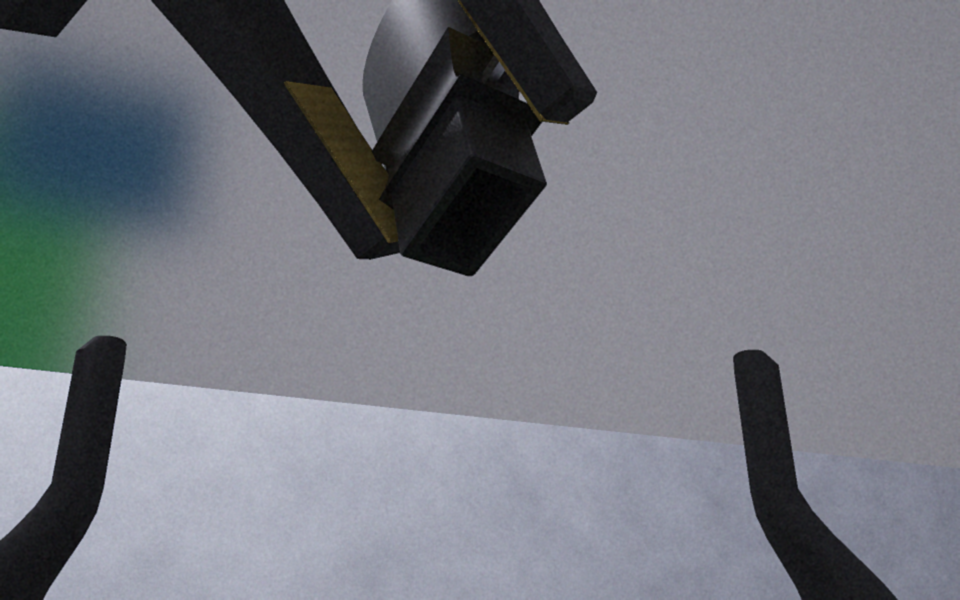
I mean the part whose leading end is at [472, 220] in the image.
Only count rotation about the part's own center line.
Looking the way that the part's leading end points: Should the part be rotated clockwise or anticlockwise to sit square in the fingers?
anticlockwise

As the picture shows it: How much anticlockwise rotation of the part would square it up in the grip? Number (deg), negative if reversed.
-17.6
